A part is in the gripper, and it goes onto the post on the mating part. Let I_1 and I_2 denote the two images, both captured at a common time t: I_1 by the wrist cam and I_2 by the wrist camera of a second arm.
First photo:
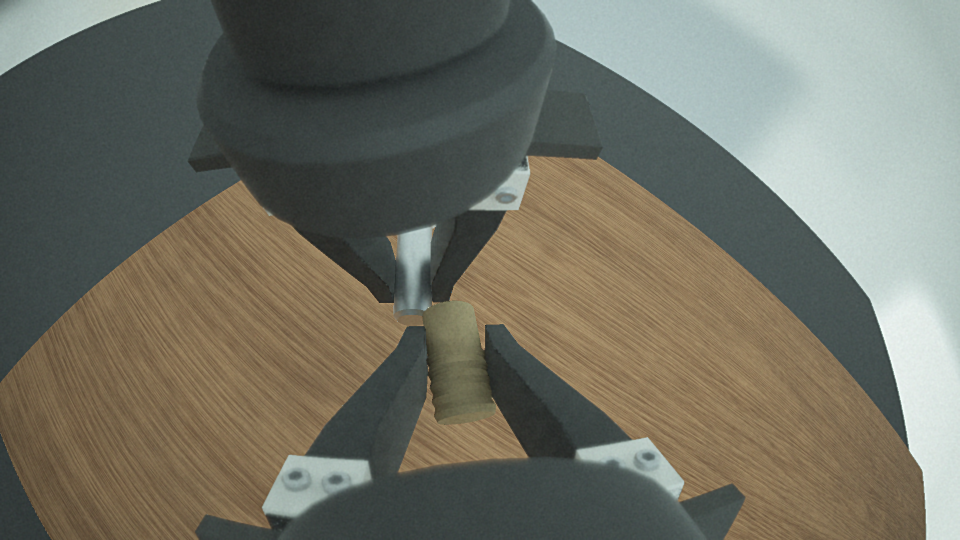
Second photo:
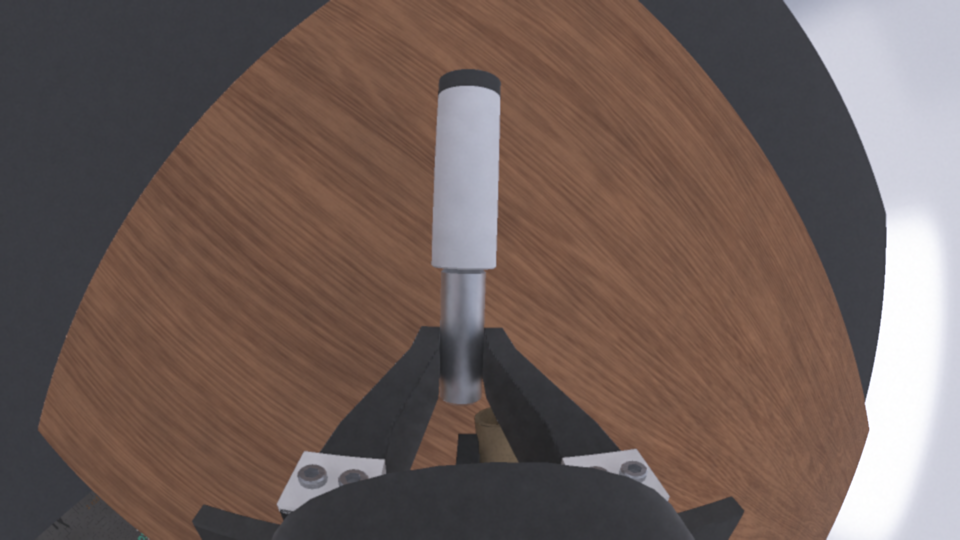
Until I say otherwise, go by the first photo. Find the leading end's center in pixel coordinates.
(448, 312)
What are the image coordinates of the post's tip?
(412, 320)
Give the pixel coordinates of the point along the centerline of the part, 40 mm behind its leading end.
(463, 402)
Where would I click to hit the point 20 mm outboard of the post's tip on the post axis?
(412, 361)
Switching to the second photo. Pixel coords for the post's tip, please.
(460, 399)
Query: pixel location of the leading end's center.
(501, 415)
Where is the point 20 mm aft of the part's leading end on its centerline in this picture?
(505, 455)
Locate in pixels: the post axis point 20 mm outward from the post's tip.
(460, 438)
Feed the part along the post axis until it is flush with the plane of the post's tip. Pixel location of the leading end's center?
(501, 411)
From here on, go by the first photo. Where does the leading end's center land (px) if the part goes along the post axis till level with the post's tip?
(447, 309)
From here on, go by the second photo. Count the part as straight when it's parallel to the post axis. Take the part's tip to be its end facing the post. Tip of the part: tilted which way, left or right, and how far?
7° to the left
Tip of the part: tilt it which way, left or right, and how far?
7° to the right
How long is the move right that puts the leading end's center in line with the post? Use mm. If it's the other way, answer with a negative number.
-18
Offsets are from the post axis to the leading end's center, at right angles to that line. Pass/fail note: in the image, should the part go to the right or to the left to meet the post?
To the left
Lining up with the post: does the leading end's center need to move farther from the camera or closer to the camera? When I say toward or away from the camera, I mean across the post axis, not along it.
farther
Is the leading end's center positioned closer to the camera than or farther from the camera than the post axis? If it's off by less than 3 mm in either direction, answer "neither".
closer
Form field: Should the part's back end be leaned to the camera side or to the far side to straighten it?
The back end should be leaned 3° to the far side.
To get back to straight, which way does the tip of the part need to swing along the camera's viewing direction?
Toward the camera
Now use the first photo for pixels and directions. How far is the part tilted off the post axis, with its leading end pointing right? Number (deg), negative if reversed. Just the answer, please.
-7
